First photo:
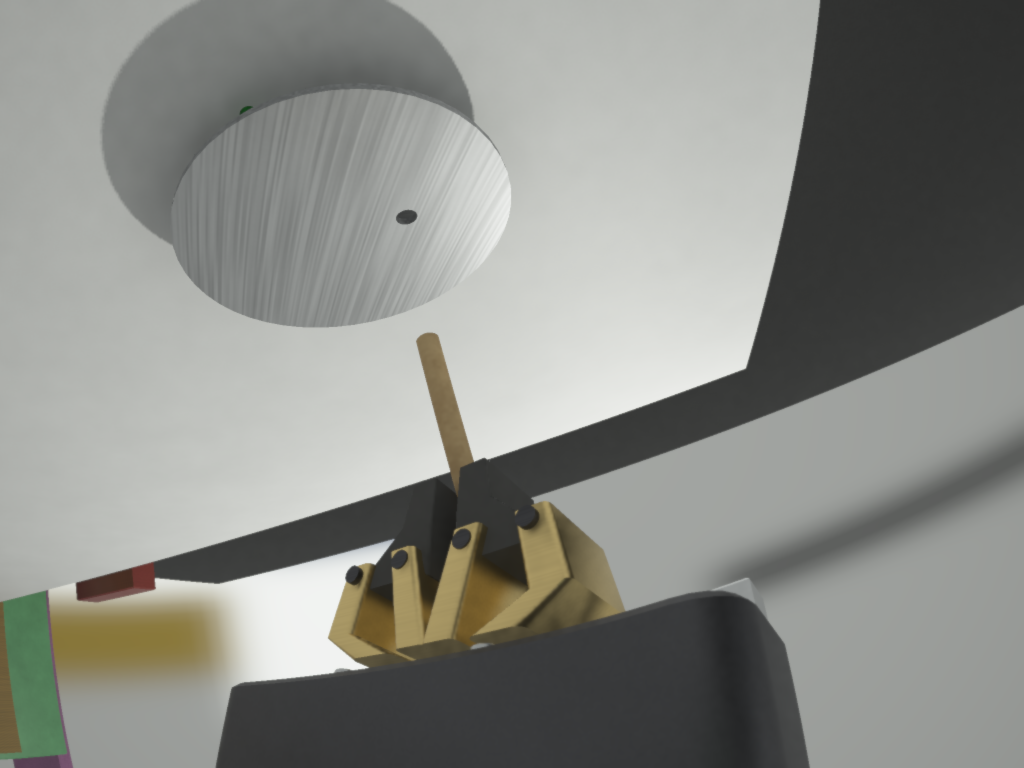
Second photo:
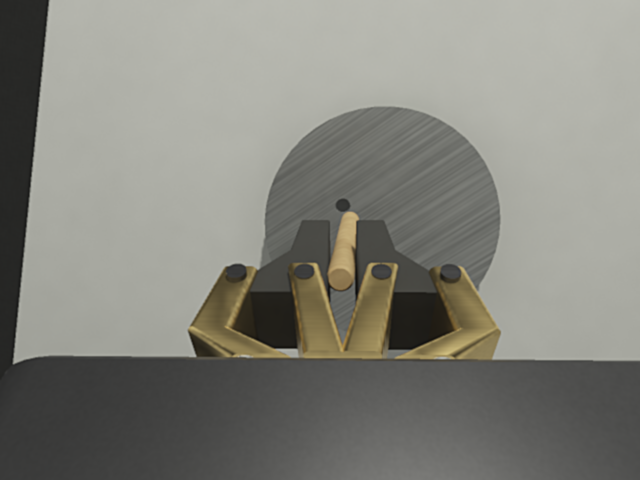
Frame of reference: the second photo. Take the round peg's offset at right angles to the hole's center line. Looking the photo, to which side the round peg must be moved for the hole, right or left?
Left
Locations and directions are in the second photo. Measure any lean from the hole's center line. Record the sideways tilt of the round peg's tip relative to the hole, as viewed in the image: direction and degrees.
Right, 3°
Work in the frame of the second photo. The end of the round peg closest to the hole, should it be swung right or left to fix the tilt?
It should be swung left.
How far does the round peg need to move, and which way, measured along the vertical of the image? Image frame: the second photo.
2.0 mm toward the bottom
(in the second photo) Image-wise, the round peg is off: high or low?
High
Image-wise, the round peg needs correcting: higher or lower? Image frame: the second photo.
Lower
